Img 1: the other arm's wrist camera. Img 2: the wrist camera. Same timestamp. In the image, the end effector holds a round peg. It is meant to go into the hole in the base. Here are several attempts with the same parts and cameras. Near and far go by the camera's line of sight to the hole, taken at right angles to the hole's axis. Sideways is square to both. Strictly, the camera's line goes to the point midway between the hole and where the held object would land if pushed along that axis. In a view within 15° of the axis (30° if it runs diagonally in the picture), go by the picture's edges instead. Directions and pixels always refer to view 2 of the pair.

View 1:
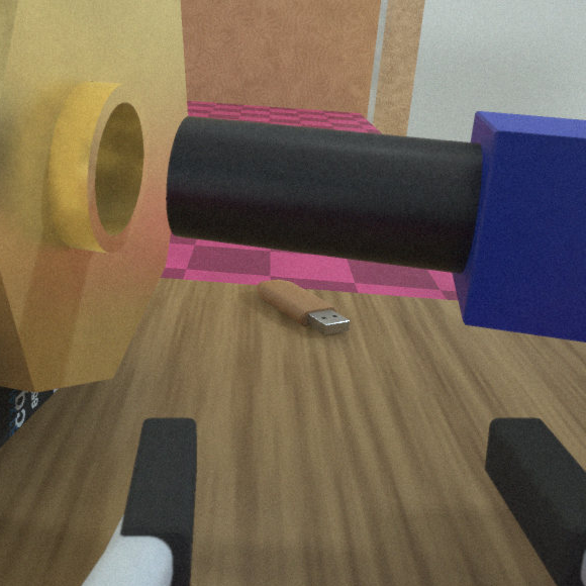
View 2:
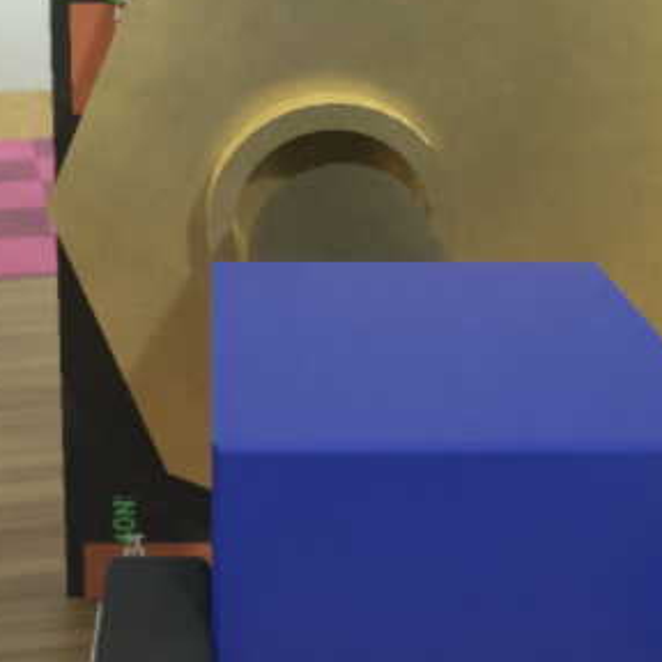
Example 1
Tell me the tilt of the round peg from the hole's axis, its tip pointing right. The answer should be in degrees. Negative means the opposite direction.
0
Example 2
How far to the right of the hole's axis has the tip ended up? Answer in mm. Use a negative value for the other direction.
0.0
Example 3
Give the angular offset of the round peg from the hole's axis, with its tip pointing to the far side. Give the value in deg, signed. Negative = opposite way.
0
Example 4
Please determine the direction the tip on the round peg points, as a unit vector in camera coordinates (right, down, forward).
[0.00, -0.26, 0.97]

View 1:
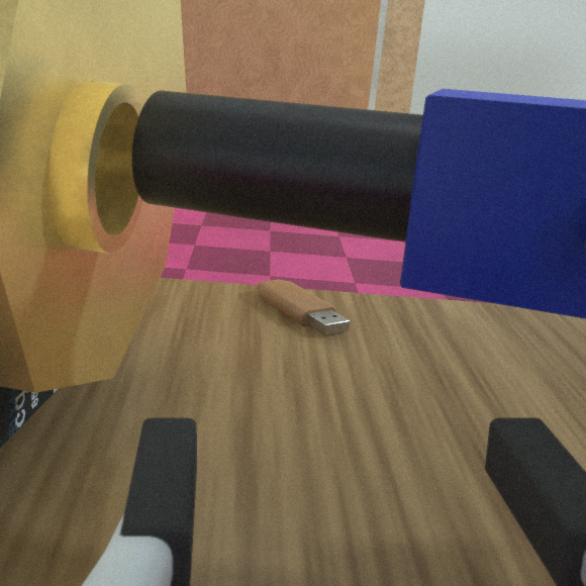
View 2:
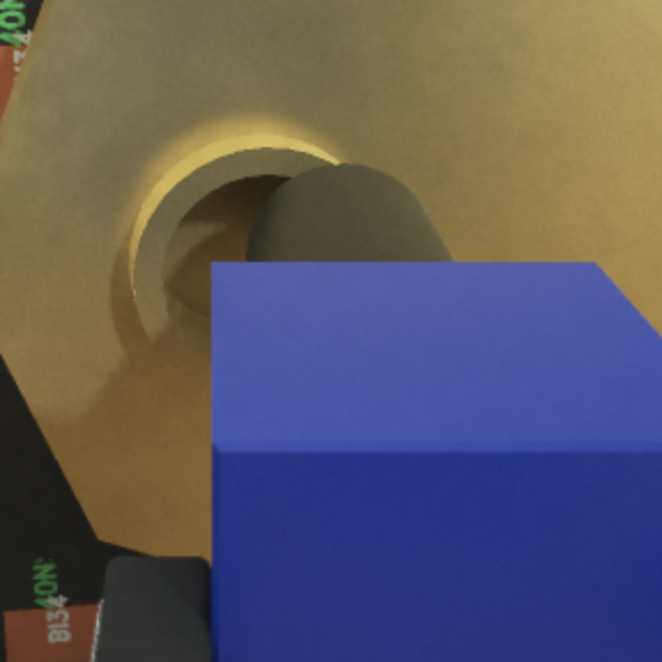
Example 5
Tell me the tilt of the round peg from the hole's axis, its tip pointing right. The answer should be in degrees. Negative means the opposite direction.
6
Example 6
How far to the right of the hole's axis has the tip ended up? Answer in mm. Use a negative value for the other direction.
10.4
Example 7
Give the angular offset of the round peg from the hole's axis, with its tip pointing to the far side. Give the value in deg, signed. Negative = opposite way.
4
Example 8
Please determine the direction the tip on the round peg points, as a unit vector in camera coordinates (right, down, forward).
[0.00, -0.26, 0.97]

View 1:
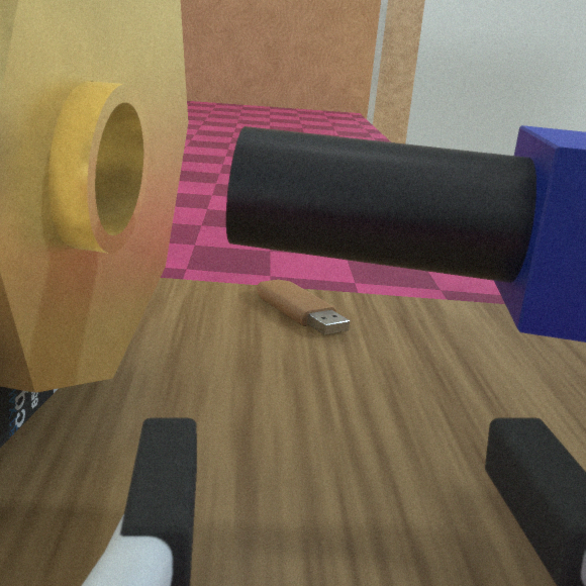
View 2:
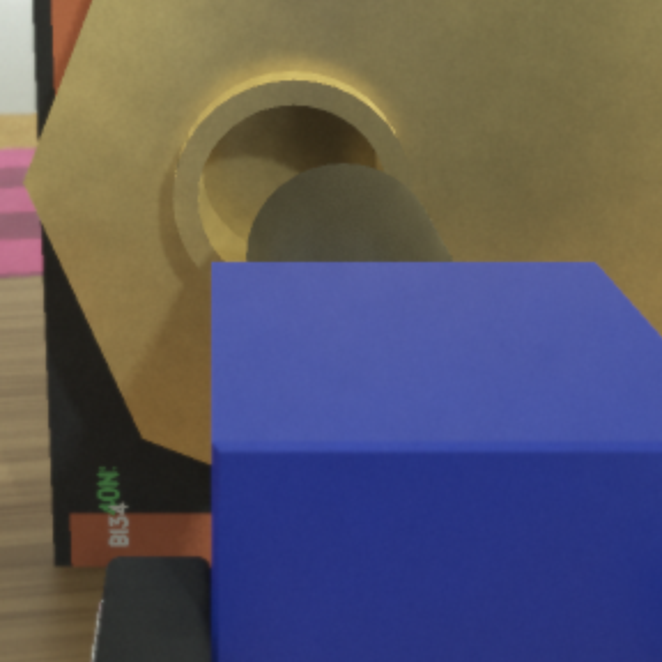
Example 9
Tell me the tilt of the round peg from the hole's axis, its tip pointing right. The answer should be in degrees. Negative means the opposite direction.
-2
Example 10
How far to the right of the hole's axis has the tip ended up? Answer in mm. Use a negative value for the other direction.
5.8
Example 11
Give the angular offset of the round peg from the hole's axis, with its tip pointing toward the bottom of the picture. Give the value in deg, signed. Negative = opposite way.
-1
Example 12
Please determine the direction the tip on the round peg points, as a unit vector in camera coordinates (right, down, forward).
[0.00, -0.26, 0.97]
